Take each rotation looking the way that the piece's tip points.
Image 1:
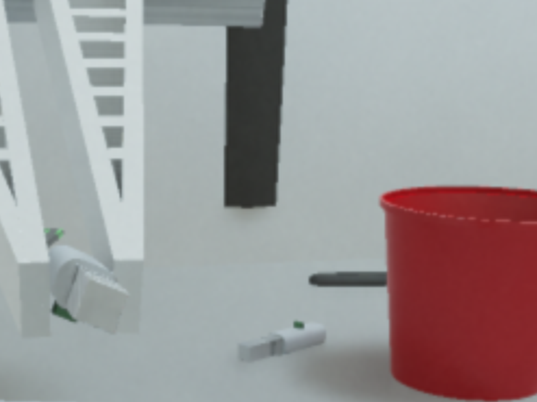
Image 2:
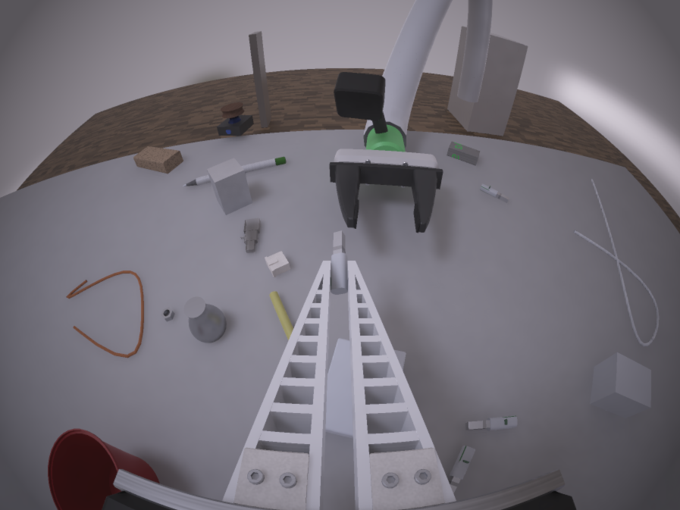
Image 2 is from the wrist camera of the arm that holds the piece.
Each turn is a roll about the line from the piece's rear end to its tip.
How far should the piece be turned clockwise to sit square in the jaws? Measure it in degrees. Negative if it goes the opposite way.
23
